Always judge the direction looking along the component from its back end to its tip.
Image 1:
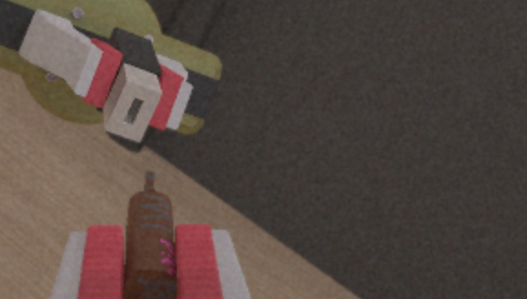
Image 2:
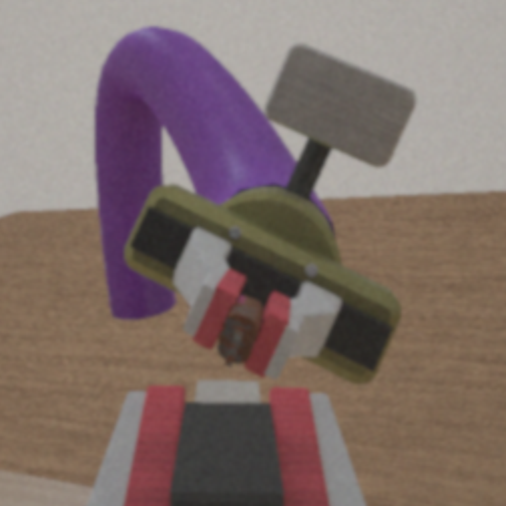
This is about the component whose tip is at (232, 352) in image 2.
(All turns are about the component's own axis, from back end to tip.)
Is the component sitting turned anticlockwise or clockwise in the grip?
clockwise
